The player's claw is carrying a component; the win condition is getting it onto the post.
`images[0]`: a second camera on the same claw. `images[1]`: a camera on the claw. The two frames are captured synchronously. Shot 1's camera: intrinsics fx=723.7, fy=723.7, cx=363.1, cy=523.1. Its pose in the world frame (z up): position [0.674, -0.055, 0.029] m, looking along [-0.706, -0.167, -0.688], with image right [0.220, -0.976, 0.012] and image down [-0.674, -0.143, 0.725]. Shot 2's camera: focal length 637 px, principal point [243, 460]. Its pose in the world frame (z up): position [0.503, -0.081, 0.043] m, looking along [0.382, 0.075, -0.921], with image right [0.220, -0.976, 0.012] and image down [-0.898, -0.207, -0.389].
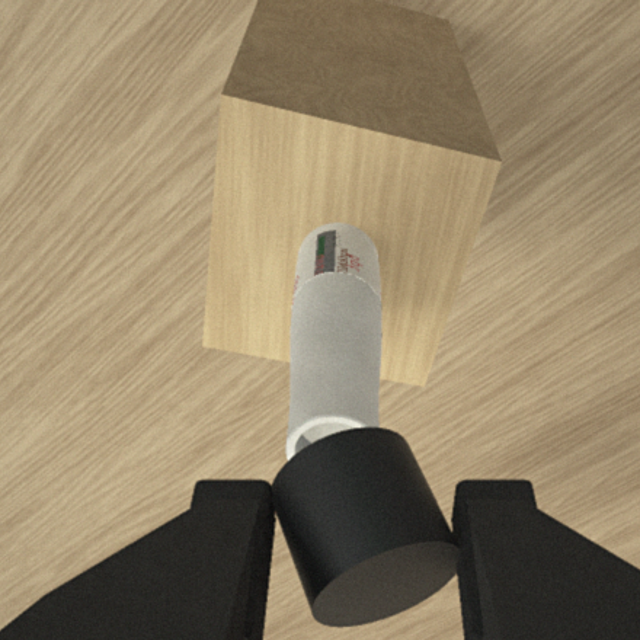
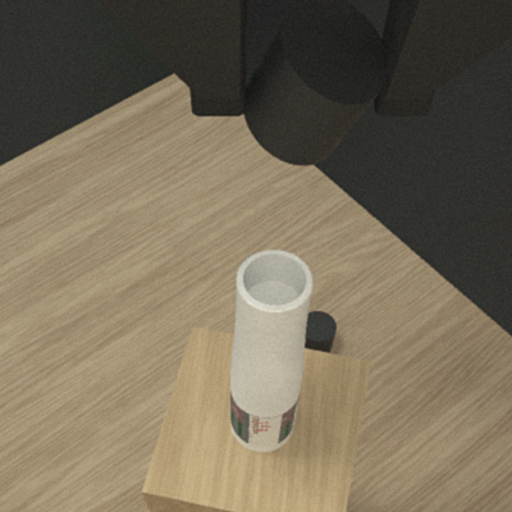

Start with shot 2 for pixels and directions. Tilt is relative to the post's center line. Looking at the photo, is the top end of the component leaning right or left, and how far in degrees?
Right, 21°
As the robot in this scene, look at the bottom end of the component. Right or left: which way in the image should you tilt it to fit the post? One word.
right
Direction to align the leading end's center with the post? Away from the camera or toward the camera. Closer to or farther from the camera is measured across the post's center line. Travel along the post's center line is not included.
toward
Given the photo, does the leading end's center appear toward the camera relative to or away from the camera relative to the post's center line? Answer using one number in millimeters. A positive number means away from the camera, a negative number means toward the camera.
17.8
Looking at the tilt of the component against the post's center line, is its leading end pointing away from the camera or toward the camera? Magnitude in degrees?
away, 12 degrees
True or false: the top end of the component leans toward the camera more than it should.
True
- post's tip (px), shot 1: [333, 453]
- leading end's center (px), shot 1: [340, 475]
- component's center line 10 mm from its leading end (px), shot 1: [367, 536]
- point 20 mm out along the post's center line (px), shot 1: [330, 537]
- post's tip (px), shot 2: [274, 279]
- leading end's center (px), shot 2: [291, 117]
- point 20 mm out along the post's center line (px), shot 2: [280, 209]
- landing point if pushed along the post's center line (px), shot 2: [282, 215]
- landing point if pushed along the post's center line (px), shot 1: [342, 367]
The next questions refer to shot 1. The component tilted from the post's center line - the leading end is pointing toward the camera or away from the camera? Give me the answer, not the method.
toward
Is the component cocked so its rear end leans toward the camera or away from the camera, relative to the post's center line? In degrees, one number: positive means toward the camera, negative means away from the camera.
-13
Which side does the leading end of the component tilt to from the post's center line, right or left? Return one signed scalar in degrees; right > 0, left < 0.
-20
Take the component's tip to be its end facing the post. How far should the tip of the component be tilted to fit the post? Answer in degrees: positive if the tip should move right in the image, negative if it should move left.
+20°
